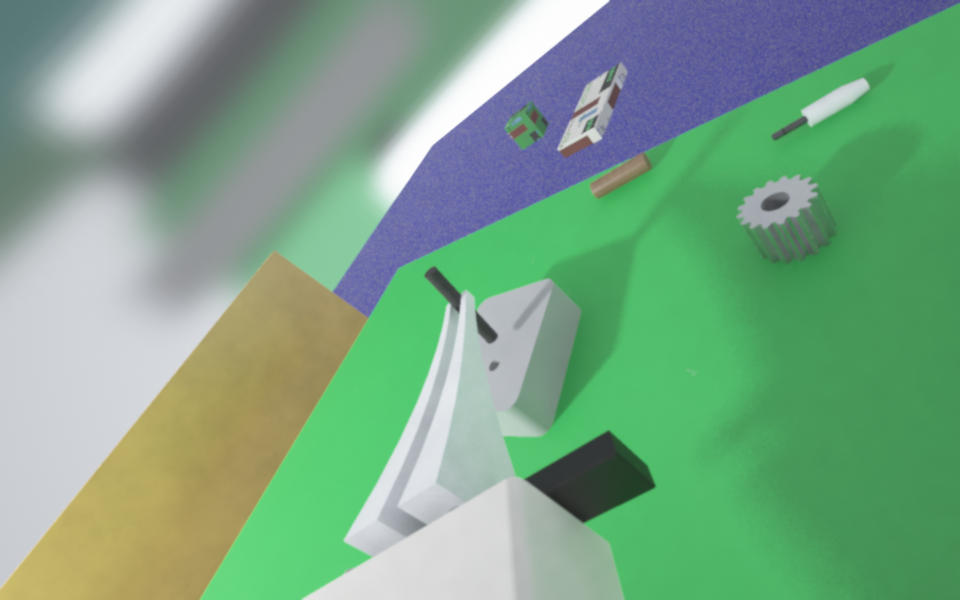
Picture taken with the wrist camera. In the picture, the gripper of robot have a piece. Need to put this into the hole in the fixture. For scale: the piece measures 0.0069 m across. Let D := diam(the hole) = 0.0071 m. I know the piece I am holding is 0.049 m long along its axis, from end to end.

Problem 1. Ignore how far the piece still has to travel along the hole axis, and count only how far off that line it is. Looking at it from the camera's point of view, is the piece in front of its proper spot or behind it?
behind
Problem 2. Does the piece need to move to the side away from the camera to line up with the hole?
No
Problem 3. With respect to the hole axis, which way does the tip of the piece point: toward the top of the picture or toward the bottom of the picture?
down
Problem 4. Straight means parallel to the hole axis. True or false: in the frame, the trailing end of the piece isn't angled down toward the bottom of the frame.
True
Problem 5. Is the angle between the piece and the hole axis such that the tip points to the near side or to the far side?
far side
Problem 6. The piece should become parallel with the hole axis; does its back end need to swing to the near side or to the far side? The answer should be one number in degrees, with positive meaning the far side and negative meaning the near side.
3
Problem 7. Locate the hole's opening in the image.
[494, 365]
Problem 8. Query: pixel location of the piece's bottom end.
[492, 338]
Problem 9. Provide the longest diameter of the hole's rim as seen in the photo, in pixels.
14
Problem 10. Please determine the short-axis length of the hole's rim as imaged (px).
8
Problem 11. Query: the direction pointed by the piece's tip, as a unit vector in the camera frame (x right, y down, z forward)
[0.60, 0.65, 0.47]
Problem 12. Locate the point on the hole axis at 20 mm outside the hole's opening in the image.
[466, 343]
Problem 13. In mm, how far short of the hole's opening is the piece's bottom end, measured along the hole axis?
6.9 mm
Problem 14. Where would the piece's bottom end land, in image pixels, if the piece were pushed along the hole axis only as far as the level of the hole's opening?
[501, 345]
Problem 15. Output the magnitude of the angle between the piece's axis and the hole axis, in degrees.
7
